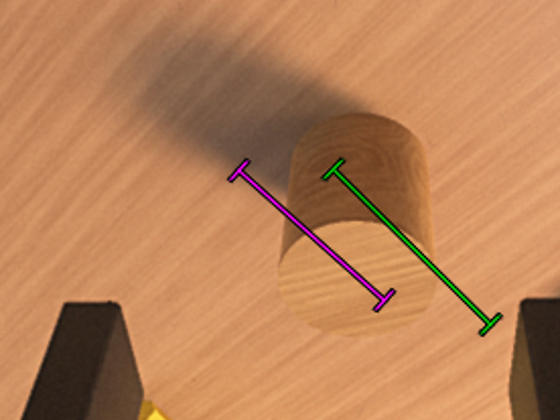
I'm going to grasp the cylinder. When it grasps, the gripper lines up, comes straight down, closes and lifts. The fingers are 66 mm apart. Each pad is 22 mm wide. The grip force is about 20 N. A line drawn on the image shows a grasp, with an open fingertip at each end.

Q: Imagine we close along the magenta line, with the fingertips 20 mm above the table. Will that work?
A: Yes
